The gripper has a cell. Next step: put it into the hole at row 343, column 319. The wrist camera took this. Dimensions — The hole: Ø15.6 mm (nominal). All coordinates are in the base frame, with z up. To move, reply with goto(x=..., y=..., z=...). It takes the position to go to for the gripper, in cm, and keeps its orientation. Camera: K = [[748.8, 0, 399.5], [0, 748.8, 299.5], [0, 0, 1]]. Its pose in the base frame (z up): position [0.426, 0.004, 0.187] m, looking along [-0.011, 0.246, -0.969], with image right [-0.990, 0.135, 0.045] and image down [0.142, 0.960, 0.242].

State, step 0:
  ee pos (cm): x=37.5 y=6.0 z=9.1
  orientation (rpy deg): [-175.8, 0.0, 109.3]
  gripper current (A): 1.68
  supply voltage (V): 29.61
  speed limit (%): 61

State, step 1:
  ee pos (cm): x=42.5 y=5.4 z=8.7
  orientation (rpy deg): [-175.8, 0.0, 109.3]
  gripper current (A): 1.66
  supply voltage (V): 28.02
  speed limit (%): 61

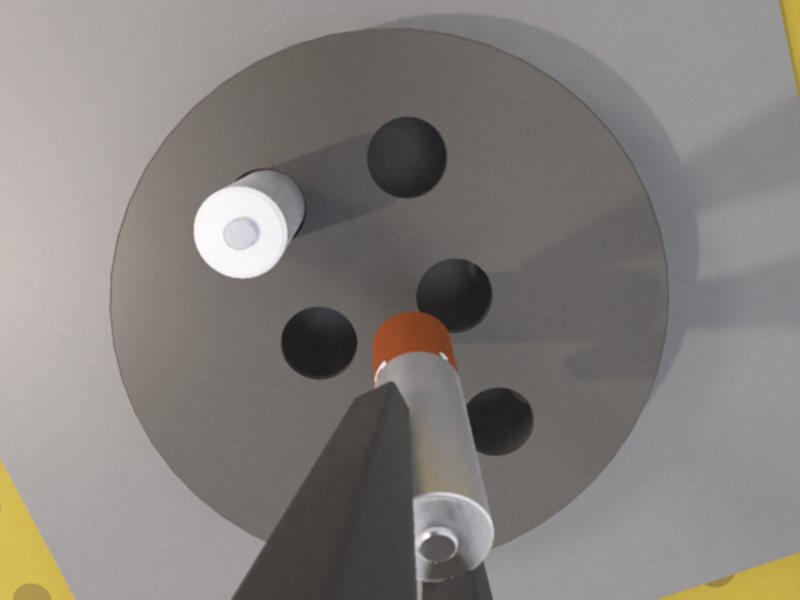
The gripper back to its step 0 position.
goto(x=37.5, y=6.0, z=9.1)
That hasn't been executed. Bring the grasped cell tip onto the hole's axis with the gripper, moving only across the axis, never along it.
goto(x=44.3, y=5.6, z=8.7)
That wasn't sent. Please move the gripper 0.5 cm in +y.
goto(x=42.5, y=5.9, z=8.7)
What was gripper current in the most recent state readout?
1.66 A
